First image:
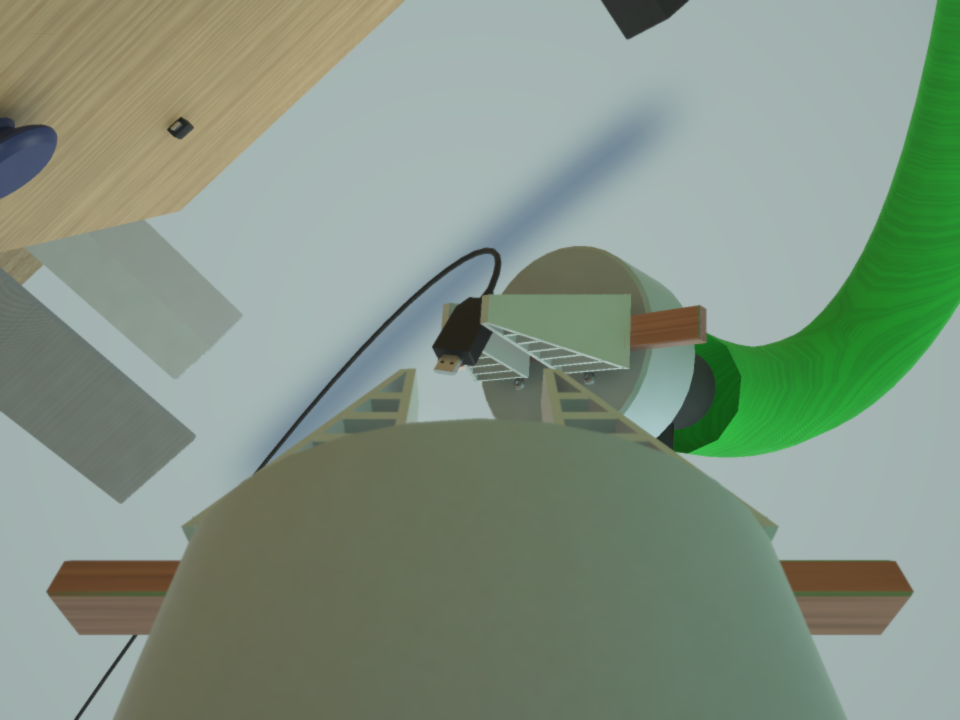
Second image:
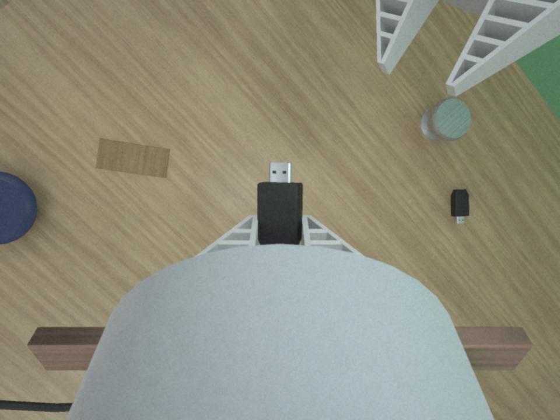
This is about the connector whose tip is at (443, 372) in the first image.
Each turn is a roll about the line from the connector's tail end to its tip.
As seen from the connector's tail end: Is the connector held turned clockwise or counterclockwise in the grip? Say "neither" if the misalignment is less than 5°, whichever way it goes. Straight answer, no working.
Counterclockwise
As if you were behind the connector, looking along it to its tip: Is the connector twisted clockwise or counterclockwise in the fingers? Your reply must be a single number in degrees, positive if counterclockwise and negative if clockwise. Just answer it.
17.6
